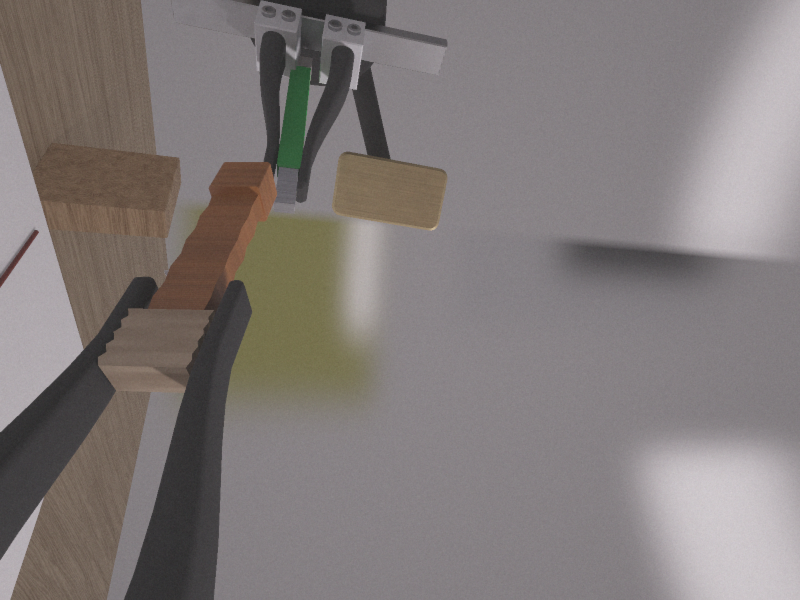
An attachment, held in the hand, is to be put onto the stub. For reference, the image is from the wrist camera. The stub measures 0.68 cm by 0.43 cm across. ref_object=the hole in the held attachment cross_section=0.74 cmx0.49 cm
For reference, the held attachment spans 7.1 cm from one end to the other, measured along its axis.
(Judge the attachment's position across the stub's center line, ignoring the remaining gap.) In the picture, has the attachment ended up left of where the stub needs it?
Yes
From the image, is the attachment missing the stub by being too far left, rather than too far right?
Yes
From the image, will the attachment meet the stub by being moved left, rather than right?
No
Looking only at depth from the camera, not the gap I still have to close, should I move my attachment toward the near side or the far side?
Toward the far side.
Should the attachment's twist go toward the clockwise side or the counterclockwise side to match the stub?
clockwise
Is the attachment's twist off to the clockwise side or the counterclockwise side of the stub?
counterclockwise
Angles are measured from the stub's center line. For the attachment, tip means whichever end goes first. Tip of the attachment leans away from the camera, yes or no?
Yes
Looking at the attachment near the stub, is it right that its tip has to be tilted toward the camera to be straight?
Yes
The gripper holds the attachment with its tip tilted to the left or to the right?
The tip is tilted to the right.
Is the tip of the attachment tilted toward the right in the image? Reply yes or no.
yes
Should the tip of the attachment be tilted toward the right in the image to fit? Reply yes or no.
no
